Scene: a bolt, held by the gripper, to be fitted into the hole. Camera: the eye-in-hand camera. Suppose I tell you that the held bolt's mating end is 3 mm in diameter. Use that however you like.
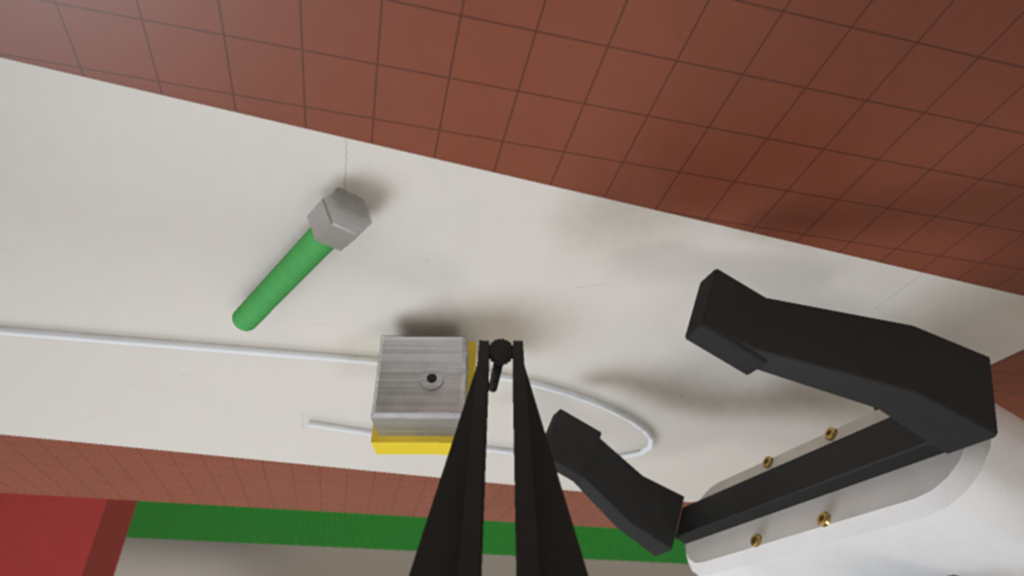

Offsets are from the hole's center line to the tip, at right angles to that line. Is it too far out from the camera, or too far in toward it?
Too far in toward the camera, 16.1 mm.
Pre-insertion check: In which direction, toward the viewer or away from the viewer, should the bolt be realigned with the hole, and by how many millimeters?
Away from the viewer, 16.1 mm
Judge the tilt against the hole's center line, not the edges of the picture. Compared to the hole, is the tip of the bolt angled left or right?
Left.
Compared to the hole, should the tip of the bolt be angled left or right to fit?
Right.
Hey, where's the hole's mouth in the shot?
[431, 378]
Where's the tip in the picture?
[492, 388]
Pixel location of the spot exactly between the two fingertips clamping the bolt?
[501, 354]
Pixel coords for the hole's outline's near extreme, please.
[432, 382]
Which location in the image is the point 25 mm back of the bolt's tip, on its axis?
[501, 351]
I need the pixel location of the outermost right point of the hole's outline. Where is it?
[437, 377]
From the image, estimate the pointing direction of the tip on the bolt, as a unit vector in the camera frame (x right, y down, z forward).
[-0.12, 0.55, 0.83]
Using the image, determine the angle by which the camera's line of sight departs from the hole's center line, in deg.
26°
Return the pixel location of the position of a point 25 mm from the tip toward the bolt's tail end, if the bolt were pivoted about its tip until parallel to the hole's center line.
[492, 350]
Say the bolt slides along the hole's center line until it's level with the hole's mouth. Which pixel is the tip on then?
[493, 413]
